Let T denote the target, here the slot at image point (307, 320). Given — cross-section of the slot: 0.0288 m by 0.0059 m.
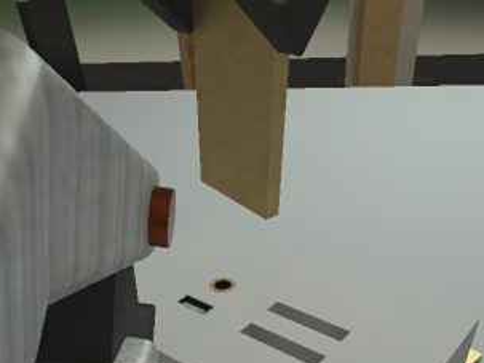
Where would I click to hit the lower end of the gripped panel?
[238, 197]
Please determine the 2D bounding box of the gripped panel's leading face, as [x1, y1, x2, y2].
[201, 177, 278, 220]
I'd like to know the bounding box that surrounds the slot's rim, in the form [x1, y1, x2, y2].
[266, 301, 351, 341]
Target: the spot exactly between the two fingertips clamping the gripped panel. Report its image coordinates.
[246, 7]
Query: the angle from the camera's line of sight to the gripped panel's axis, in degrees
63
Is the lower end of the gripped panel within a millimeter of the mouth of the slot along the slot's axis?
No
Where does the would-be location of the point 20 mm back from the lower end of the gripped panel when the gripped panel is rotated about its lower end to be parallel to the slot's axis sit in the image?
[232, 119]
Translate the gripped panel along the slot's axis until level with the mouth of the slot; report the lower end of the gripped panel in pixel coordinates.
[246, 317]
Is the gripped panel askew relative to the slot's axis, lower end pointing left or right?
Left
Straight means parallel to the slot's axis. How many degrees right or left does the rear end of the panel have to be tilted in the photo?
4° left.
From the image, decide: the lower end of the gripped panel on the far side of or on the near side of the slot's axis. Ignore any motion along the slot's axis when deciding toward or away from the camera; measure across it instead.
Far side
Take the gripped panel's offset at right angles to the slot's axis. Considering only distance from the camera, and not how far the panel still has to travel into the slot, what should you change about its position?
Move it closer to the camera
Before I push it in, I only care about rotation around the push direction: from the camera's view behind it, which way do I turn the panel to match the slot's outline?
Counterclockwise
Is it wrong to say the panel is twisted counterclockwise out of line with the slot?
Yes
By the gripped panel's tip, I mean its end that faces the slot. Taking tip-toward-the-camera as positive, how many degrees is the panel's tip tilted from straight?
-3 degrees
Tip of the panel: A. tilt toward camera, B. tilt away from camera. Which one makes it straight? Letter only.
A
